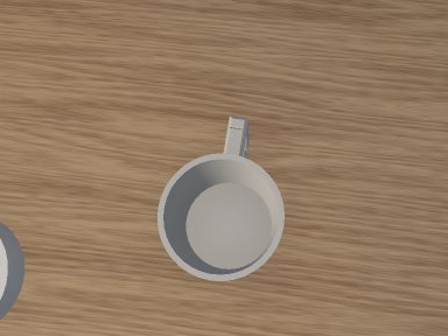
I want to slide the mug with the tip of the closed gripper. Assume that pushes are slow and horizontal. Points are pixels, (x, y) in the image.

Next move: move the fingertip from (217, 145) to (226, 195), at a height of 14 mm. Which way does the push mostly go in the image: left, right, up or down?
down

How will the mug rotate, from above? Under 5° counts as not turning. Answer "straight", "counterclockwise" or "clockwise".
straight
